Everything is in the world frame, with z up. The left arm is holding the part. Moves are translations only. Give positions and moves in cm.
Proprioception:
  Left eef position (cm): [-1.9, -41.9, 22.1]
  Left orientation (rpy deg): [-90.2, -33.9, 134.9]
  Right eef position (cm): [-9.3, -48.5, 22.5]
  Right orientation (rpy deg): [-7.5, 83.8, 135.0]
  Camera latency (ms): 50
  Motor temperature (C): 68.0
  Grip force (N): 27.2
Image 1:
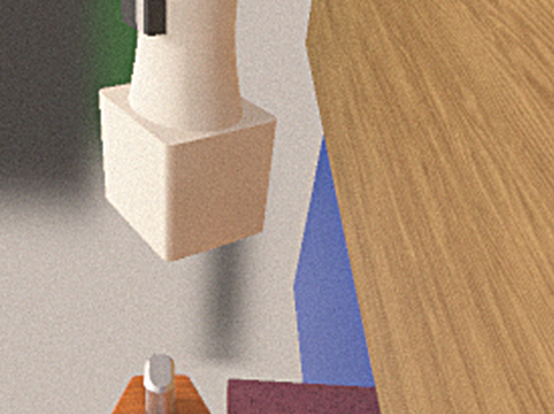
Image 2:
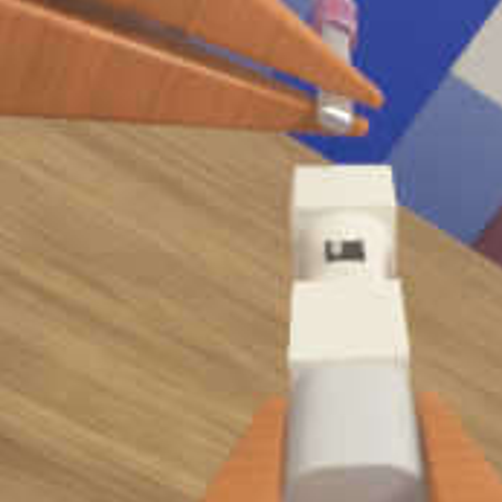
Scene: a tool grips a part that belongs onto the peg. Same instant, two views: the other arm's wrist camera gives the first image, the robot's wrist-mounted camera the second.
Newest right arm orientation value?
[-7.5, 83.8, 135.0]
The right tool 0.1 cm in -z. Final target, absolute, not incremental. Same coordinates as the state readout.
[-9.3, -48.5, 22.4]
